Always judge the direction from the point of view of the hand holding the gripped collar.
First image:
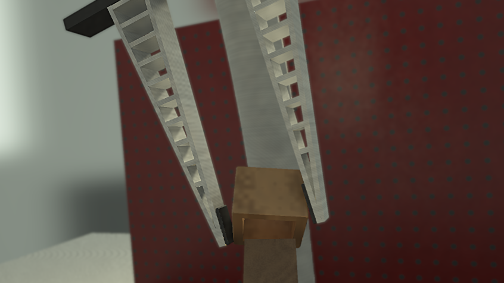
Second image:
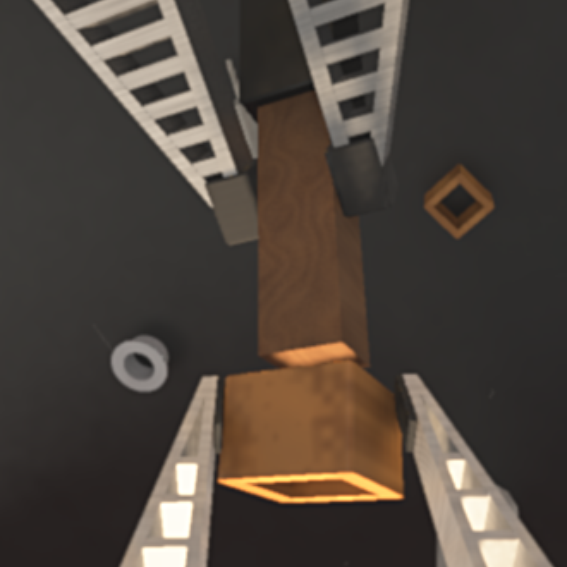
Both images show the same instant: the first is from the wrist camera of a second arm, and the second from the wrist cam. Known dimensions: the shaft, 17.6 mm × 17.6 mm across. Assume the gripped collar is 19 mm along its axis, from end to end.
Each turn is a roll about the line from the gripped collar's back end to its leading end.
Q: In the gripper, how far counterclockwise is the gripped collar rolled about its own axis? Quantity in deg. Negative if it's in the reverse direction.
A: 29
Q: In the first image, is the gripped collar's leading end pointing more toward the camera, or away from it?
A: Toward
